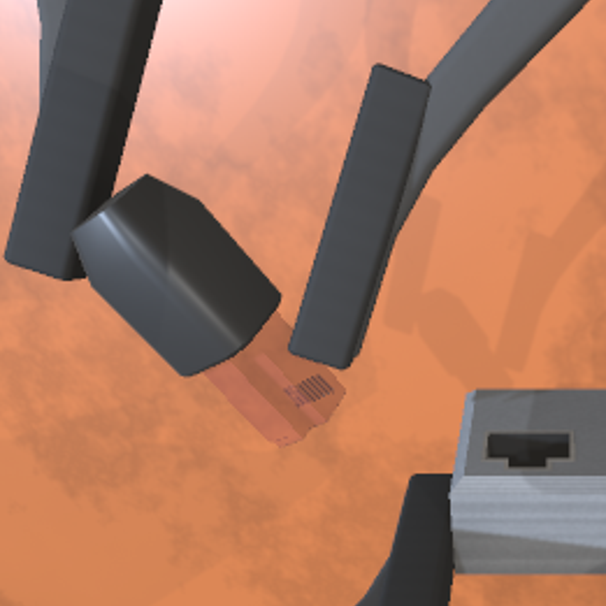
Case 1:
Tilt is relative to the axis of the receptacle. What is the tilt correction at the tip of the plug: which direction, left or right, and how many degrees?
Left, 32°

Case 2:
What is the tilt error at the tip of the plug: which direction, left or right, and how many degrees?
Right, 32°

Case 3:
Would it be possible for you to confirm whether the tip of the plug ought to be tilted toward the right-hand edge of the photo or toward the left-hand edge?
It ought to be tilted toward the left-hand edge.

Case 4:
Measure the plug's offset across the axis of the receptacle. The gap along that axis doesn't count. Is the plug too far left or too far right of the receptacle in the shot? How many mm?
Left, 30.6 mm

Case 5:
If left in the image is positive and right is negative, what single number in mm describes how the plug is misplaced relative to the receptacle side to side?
+30.6 mm

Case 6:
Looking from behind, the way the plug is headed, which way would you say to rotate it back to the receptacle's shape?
Counterclockwise.

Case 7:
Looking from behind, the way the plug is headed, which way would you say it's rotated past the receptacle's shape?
Clockwise.
